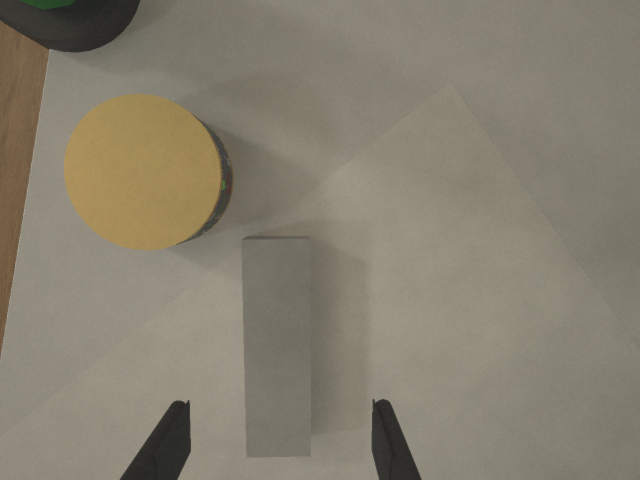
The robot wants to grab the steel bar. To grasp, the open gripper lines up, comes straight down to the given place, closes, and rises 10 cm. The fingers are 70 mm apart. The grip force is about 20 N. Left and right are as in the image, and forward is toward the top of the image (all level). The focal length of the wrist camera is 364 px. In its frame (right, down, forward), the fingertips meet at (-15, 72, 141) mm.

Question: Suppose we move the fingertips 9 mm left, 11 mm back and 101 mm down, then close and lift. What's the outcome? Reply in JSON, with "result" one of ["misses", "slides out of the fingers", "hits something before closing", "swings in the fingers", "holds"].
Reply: {"result": "holds"}
